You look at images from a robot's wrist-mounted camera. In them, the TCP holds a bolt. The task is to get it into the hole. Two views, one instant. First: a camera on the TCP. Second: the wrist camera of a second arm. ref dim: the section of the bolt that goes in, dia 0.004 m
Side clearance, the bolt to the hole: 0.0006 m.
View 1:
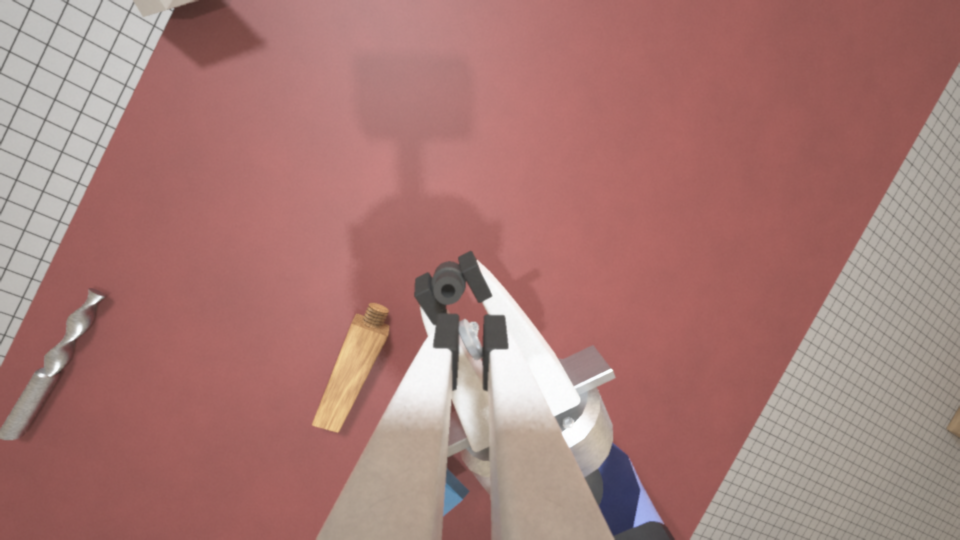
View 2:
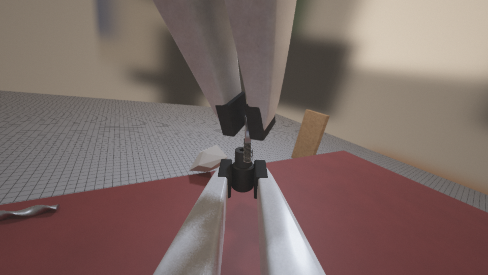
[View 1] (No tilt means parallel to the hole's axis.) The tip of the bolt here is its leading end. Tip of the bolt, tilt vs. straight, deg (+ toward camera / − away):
-6°
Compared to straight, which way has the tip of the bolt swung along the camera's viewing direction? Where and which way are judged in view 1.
Away from the camera
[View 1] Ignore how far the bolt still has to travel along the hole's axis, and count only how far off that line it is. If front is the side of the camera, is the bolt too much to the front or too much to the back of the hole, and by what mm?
Too much to the back, 13.6 mm.
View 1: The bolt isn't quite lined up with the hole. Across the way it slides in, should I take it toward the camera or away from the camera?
toward
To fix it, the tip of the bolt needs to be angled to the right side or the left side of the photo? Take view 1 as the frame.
It needs to be angled to the left side.
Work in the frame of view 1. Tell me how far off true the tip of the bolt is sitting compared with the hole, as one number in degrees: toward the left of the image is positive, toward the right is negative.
-5°
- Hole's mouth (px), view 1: (448, 290)
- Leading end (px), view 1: (473, 326)
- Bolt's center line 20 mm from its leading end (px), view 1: (469, 344)
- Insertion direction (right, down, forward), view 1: [-0.06, -0.19, 0.98]
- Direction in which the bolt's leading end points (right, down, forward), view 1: [0.03, -0.09, 1.00]
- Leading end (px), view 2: (247, 161)
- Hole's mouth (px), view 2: (243, 149)
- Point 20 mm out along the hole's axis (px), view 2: (245, 114)
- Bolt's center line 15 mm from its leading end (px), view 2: (247, 130)
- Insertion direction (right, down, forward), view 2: [-0.04, 0.95, 0.30]
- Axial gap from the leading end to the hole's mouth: 0.4 mm
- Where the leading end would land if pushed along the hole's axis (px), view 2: (247, 162)
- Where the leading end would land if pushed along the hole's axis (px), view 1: (473, 326)
